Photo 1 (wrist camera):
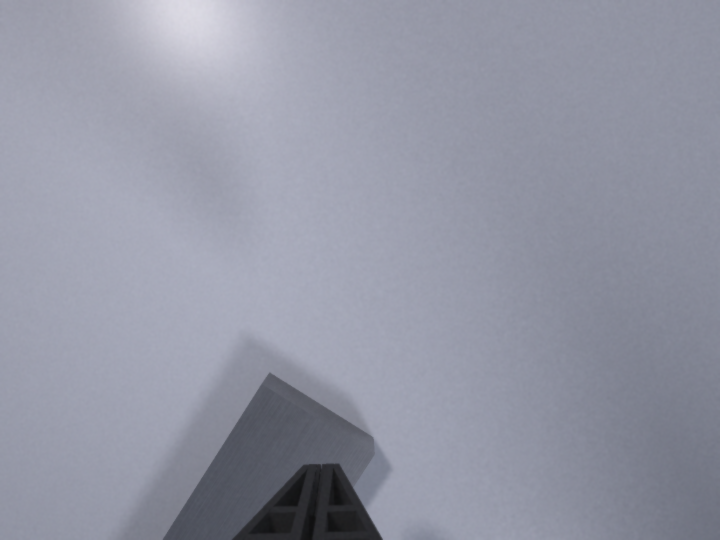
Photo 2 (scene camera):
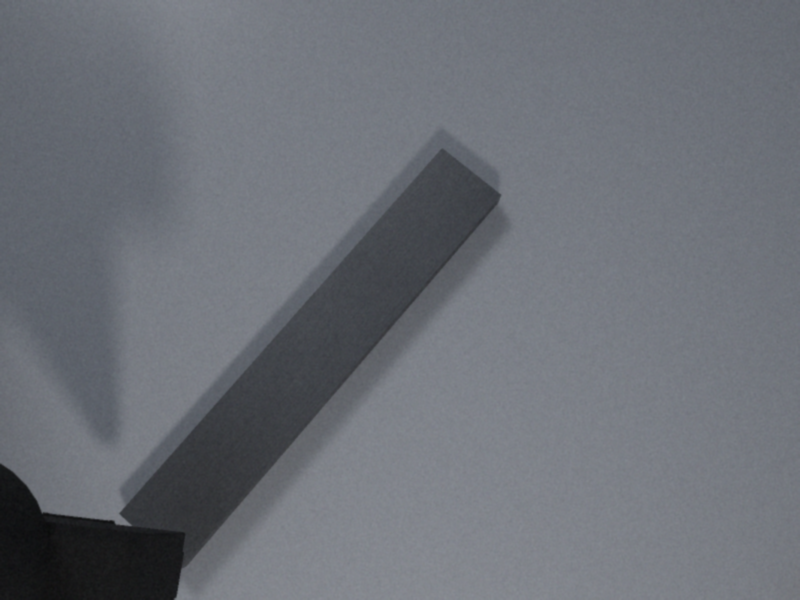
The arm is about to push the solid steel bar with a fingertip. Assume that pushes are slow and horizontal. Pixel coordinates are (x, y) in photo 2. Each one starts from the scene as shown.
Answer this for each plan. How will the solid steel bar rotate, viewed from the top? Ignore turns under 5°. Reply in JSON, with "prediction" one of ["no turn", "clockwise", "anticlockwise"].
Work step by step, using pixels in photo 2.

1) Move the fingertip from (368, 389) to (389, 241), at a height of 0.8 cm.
Center of mass: (318, 350)
Looking along the push, its line passes 3.1 cm right of the center of mass.
Pushing on the right turns it counterclockwise.
Answer: {"prediction": "anticlockwise"}

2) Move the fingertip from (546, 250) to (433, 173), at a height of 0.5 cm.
Center of mass: (318, 350)
Looking along the push, its line passes 12.5 cm right of the center of mass.
Pushing on the right turns it counterclockwise.
Answer: {"prediction": "anticlockwise"}

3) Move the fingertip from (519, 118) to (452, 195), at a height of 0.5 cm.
Center of mass: (318, 350)
Looking along the push, its line passes 0.1 cm right of the center of mass.
That leaves almost no lever to turn it.
Answer: {"prediction": "no turn"}

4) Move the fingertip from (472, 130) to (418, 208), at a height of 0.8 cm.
Center of mass: (318, 350)
The line of the push goes through the center of mass.
That leaves almost no lever to turn it.
Answer: {"prediction": "no turn"}

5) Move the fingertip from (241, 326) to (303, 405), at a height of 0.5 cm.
Center of mass: (318, 350)
Looking along the push, its line passes 2.6 cm right of the center of mass.
Pushing on the right turns it counterclockwise.
Answer: {"prediction": "anticlockwise"}

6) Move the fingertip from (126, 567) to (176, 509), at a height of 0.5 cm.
Center of mass: (318, 350)
Looking along the push, its line passes 0.2 cm left of the center of mass.
That leaves almost no lever to turn it.
Answer: {"prediction": "no turn"}
